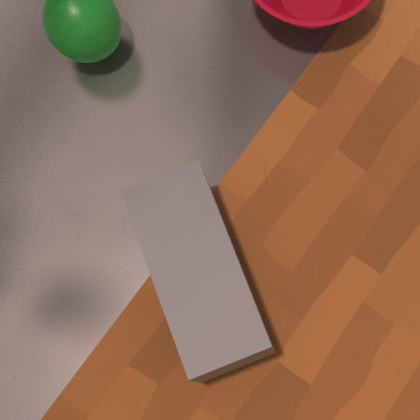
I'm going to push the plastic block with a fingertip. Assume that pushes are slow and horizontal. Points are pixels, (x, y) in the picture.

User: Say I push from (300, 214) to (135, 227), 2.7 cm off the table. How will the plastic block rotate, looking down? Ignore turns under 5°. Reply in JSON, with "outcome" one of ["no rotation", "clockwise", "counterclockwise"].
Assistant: {"outcome": "counterclockwise"}
